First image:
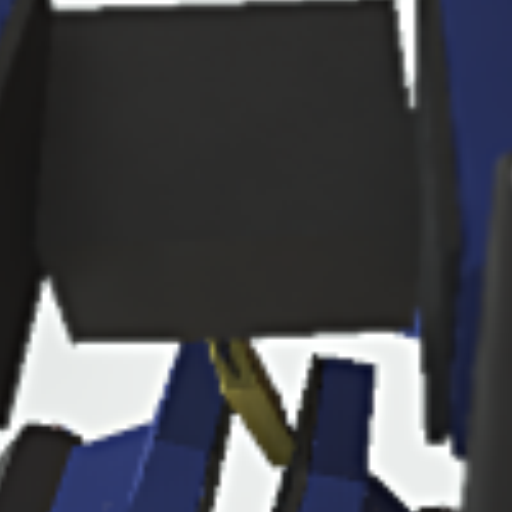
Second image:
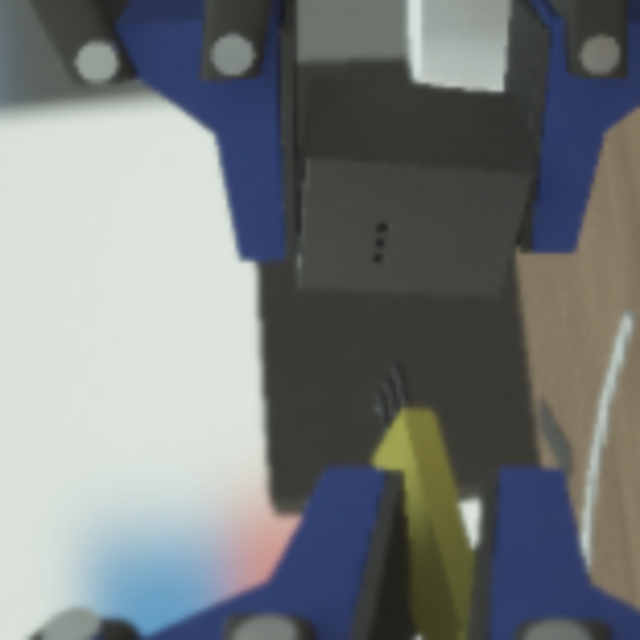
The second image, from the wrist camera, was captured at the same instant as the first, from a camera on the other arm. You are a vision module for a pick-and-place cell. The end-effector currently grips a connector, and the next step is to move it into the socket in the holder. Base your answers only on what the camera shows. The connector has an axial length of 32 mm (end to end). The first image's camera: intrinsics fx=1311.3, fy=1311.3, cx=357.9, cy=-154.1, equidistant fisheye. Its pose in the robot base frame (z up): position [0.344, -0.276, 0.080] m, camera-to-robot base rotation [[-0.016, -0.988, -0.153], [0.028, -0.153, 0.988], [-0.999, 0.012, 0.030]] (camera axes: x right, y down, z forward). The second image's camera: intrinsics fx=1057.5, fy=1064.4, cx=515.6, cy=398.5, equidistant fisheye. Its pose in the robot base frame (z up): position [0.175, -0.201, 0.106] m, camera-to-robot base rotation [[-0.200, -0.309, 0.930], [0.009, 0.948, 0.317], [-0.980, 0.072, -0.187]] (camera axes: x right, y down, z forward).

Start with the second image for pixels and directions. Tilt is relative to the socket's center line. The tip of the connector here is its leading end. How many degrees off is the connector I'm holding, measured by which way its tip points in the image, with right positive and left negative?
-9°
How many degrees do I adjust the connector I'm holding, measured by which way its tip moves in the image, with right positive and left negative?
9°
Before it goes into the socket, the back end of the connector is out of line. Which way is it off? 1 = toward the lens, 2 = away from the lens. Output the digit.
2
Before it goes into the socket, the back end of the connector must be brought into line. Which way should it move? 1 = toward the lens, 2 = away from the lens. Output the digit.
1
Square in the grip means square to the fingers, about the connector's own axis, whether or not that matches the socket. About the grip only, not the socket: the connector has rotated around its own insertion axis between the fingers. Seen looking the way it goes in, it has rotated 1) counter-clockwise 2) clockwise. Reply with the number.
2
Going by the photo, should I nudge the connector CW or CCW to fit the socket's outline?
Nudge it 14° CCW.
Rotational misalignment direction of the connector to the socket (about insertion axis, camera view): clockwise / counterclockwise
clockwise
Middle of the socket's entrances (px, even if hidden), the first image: [195, 209]
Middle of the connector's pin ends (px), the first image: [212, 322]
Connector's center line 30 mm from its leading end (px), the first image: [274, 428]
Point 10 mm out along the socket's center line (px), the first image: [204, 268]
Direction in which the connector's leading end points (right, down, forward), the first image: [-0.14, -0.70, -0.70]
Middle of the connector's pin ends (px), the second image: [387, 379]
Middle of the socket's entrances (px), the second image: [380, 243]
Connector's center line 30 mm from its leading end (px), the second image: [457, 636]
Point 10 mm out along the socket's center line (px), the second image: [383, 305]
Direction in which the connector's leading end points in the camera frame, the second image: [-0.27, -0.80, 0.54]
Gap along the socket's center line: 21 mm
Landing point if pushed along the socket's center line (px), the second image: [380, 243]
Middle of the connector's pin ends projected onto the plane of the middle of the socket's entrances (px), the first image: [195, 210]
